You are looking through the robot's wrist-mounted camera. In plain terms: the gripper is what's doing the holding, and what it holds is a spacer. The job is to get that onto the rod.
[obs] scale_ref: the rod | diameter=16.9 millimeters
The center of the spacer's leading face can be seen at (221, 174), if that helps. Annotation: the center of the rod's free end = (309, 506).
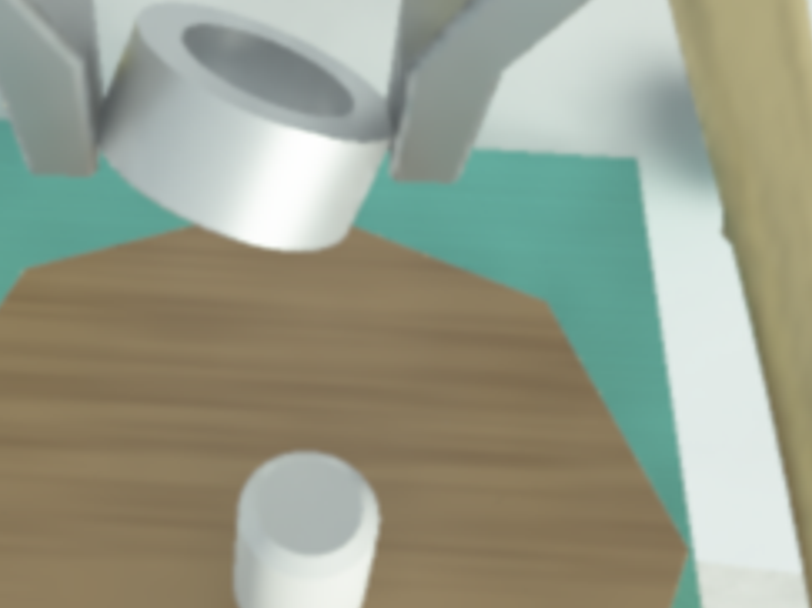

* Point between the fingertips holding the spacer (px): (244, 132)
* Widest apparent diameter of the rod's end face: 108 px
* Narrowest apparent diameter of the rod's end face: 96 px
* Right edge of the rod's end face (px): (363, 511)
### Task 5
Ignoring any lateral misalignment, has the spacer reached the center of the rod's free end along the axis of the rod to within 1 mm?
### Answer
No
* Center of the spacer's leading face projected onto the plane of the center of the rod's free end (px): (212, 415)
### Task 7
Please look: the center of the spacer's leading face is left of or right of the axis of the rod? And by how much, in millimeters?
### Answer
Left, 12.8 mm
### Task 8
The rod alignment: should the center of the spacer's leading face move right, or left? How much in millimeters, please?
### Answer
Right, 12.8 mm
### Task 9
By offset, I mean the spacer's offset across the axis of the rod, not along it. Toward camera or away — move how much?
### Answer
11.2 mm toward the camera.
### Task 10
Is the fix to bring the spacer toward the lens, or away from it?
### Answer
Toward the lens, 11.2 mm.
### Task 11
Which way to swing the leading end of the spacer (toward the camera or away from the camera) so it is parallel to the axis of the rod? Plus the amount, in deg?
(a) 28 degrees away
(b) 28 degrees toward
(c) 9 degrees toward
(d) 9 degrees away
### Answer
a
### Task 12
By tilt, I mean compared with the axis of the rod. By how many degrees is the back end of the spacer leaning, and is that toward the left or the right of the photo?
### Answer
18°, toward the right.
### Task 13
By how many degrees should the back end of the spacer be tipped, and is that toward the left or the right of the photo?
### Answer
18°, toward the left.
